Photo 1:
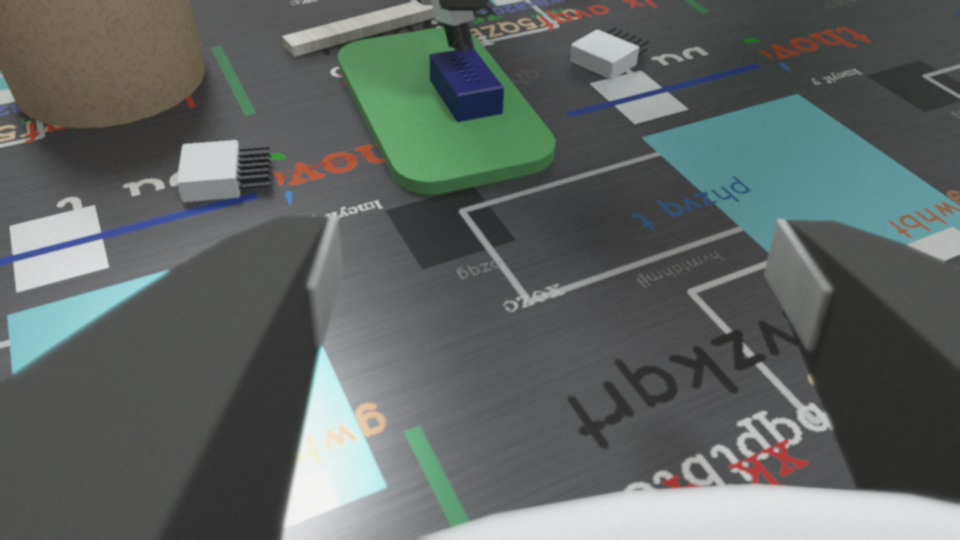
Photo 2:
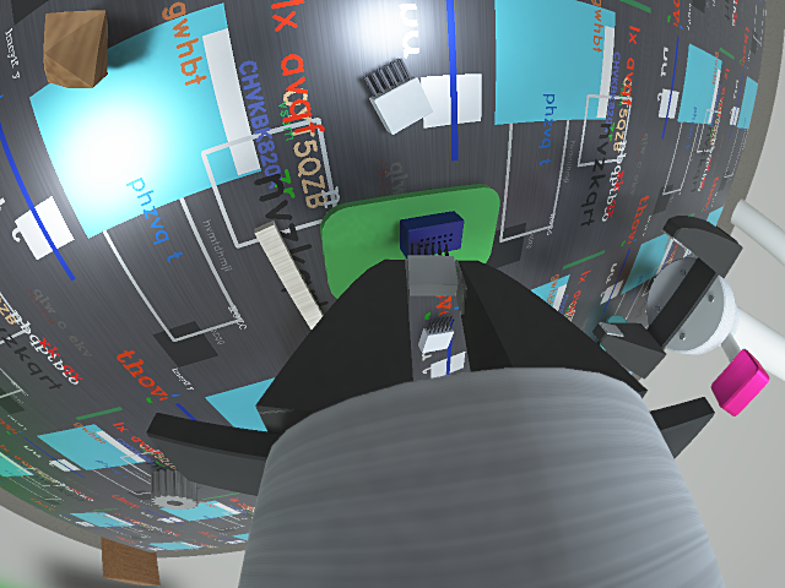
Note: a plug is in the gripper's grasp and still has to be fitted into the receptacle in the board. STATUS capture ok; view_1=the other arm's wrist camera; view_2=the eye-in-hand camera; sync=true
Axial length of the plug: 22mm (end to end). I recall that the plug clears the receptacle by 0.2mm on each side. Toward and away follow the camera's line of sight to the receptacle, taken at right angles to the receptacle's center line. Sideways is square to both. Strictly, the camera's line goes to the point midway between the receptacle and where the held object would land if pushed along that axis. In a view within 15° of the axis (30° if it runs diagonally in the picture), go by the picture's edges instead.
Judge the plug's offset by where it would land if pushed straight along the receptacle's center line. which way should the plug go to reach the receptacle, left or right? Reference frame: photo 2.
right

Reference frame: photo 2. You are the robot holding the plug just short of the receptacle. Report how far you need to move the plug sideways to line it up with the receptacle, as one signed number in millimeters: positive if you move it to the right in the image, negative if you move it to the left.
+4 mm

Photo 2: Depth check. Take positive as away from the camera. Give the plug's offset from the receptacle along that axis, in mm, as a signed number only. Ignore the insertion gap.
-3

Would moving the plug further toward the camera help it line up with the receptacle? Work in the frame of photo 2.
No

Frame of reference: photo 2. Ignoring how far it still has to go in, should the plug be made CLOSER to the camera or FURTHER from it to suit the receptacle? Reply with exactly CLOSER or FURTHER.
FURTHER

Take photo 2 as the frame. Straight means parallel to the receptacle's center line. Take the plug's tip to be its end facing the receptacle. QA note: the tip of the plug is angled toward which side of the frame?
Right

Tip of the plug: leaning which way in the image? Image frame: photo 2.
Right
